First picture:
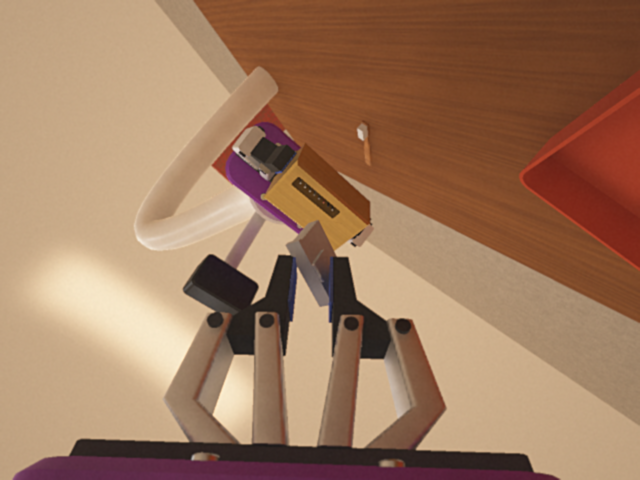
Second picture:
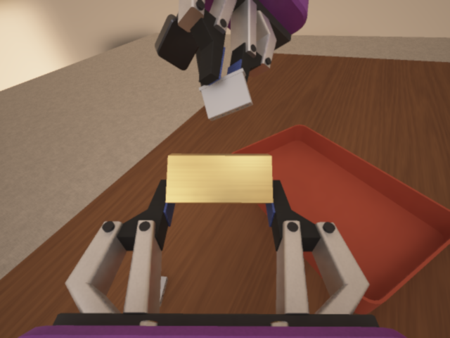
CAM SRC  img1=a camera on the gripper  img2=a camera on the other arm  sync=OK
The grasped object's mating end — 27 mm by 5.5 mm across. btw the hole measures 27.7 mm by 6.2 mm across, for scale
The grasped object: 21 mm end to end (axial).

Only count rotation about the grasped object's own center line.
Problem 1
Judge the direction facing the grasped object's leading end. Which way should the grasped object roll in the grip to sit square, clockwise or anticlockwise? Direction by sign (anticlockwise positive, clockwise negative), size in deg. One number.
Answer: 29

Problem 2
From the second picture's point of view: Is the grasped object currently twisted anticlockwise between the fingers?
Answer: No

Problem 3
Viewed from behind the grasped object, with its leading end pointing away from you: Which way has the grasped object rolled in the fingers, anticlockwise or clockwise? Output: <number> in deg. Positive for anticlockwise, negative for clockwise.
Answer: 29
